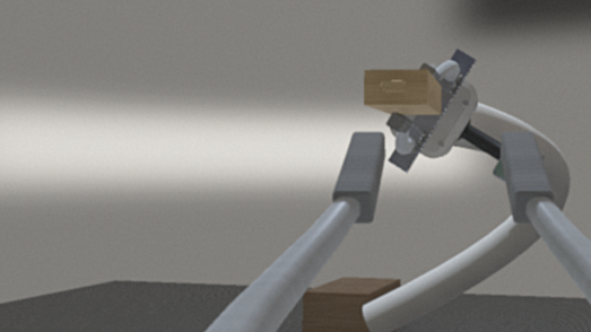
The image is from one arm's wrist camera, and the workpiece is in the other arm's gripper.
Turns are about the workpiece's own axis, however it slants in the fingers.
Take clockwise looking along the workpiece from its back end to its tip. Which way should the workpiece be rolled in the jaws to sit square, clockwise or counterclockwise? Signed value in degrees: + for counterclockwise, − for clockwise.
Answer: 32
